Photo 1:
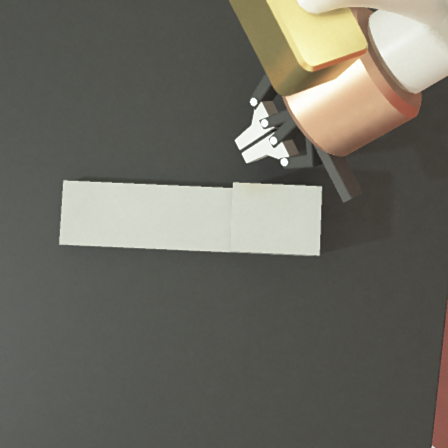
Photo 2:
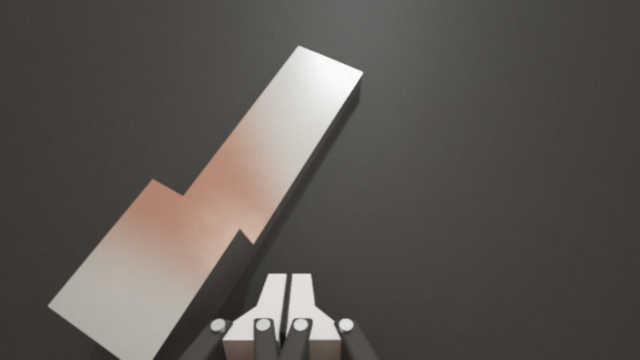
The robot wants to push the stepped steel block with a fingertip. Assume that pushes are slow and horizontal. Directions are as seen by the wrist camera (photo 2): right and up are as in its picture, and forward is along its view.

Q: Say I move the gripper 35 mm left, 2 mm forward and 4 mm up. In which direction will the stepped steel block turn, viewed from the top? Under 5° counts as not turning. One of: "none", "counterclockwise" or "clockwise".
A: clockwise
